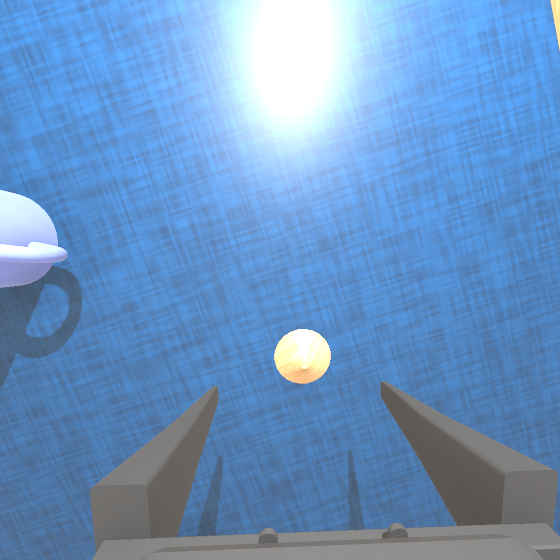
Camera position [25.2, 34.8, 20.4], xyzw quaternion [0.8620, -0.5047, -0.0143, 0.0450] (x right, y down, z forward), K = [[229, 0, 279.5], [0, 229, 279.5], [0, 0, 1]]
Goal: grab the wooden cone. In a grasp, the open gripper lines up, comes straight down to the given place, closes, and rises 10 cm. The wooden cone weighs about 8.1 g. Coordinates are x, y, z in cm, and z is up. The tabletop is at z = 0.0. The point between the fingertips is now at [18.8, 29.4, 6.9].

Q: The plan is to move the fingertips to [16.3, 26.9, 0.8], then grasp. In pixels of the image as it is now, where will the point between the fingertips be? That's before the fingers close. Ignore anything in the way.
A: [302, 388]

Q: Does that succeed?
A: No.

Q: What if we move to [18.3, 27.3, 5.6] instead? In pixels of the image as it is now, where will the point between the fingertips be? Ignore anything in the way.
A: [320, 400]

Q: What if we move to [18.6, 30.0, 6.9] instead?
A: [290, 390]

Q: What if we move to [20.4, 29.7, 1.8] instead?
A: [299, 339]

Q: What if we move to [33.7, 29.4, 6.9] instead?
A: [427, 175]

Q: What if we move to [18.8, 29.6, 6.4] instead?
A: [297, 385]

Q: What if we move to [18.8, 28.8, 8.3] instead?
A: [313, 410]

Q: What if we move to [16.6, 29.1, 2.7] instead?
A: [283, 386]
